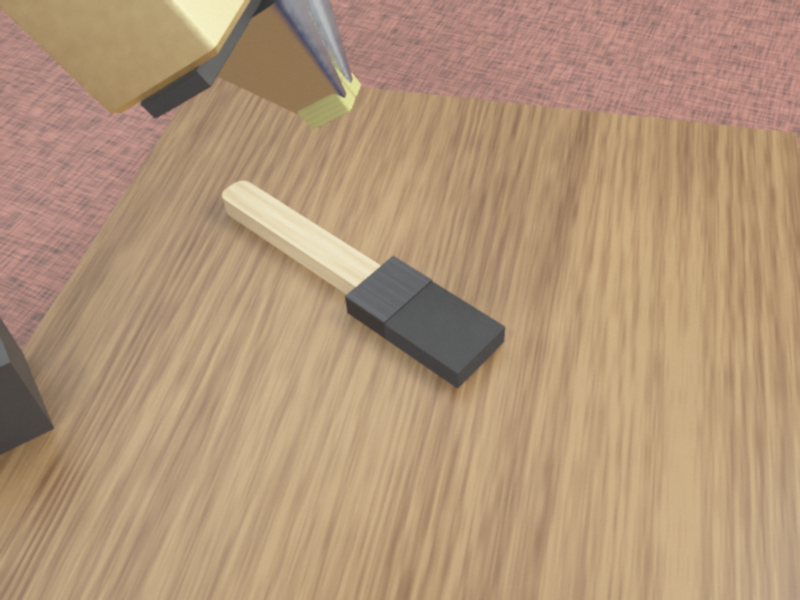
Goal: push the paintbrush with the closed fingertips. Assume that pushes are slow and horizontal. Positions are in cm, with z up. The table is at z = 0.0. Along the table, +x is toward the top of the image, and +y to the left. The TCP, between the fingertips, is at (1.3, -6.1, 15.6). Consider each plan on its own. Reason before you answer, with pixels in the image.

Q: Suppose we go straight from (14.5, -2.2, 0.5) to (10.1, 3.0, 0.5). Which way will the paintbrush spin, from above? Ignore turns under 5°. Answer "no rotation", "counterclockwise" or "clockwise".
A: Center of mass: (363, 280)
Path: (306, 187) to (203, 245)
Looking along the push, its line passes 7.8 cm right of the center of mass.
Pushing on the right turns it counterclockwise.
Answer: counterclockwise

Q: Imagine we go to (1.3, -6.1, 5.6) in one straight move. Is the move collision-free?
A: Path of the gripper's tip: (337, 107) to (361, 306)
Height above the table: 15.6 cm to 5.6 cm
Nothing is in the way.
Answer: Yes

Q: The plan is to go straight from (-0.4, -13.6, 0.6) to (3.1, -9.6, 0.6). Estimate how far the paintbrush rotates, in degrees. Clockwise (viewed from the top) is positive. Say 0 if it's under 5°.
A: Center of mass: (363, 280)
Path: (537, 402) to (445, 342)
Looking along the push, its line passes 0.4 cm left of the center of mass.
That leaves almost no lever to turn it.
Answer: 0
